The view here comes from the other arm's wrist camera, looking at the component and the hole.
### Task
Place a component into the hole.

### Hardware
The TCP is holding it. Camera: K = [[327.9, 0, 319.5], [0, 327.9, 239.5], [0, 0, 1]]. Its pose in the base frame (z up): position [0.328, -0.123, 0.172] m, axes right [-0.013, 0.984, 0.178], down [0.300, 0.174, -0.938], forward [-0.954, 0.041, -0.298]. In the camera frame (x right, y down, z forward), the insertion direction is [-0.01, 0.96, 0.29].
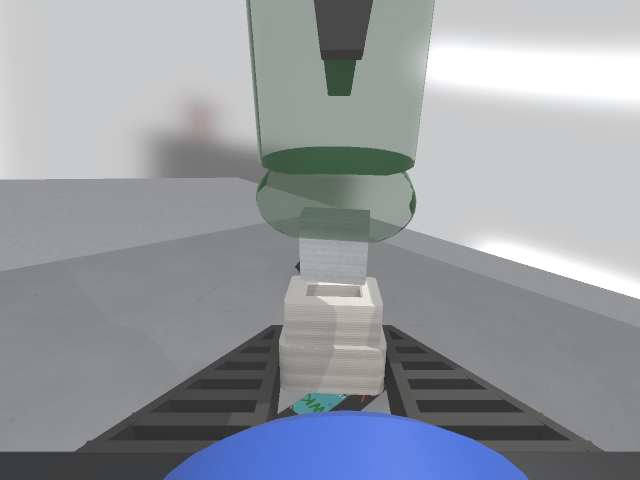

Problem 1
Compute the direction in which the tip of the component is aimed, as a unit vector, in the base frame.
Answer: [-0.15, 0.18, -0.97]
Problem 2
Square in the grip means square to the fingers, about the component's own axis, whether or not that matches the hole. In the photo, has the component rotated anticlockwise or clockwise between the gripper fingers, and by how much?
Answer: It has rotated 6° clockwise between the fingers.
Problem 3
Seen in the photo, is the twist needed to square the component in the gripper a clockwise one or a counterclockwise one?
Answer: It's a counterclockwise twist.
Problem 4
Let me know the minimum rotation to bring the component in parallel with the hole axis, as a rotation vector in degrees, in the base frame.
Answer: [0, -9, -2]
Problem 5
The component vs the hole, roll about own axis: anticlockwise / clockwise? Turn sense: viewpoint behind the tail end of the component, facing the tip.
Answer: clockwise
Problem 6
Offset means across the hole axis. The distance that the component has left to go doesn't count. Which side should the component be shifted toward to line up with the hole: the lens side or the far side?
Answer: the far side
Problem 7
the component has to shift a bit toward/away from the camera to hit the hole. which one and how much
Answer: away, 19.0 mm
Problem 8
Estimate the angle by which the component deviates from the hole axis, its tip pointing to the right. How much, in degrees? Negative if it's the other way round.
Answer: 0
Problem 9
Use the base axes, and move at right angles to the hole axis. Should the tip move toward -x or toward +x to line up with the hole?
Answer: -x
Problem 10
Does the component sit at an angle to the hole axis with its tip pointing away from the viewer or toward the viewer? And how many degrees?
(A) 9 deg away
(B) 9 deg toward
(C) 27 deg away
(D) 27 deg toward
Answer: A
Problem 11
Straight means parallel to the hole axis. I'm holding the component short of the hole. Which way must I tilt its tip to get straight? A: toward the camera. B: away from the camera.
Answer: A
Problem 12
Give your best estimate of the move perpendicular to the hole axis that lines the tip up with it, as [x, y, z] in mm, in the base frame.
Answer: [-19.0, 0.6, -0.1]
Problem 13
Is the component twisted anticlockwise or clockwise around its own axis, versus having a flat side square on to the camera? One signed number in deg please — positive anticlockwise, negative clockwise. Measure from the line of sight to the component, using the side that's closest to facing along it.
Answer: -6
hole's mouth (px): (333, 289)
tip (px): (334, 275)
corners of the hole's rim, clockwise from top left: (307, 282), (359, 284), (361, 296), (305, 295)
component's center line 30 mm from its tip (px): (337, 110)
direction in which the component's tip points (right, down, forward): [0.00, 0.90, 0.44]
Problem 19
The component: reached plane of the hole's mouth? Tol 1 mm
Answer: no
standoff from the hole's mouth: 12.0 mm
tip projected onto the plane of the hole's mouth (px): (333, 329)
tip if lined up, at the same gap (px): (334, 245)
